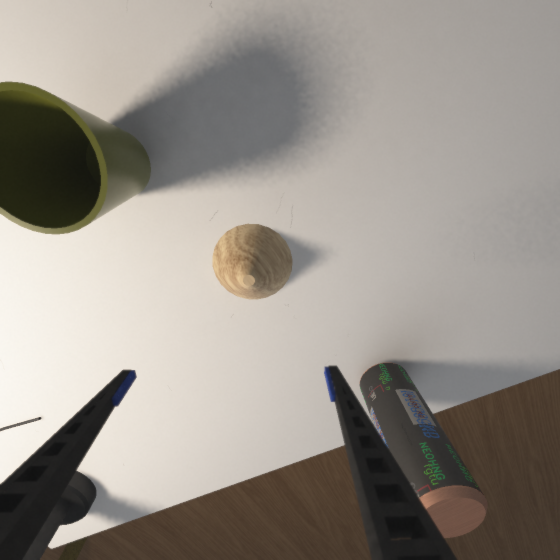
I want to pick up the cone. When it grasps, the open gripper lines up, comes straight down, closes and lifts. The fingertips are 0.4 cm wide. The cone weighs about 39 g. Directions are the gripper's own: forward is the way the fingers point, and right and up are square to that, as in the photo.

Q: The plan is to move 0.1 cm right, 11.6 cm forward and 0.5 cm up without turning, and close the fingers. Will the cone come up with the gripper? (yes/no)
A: no

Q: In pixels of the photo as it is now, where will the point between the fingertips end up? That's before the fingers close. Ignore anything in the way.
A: (251, 273)

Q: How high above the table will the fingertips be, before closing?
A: 2.4 cm

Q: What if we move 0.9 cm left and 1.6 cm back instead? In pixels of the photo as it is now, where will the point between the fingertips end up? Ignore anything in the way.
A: (205, 396)

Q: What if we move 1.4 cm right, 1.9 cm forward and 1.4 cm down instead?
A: (262, 368)

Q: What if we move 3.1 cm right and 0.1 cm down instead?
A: (294, 372)

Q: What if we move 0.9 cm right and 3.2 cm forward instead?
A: (254, 334)

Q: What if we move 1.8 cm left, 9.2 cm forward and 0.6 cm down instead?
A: (225, 298)

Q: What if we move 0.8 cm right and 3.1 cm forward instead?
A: (252, 334)

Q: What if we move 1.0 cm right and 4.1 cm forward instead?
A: (257, 325)

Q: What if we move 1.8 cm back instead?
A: (224, 401)
